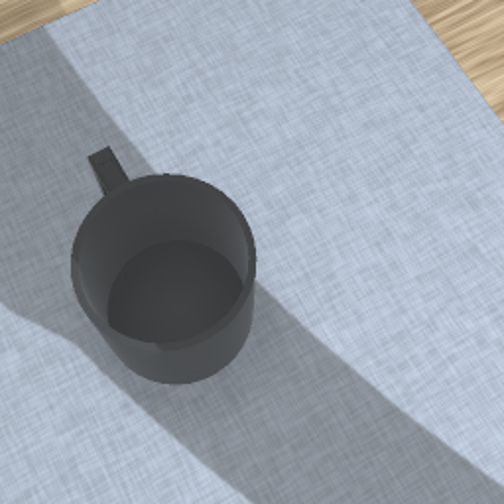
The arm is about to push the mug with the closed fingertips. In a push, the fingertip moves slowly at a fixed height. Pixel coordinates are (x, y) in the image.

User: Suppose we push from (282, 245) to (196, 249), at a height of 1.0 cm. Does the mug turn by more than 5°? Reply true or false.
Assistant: true
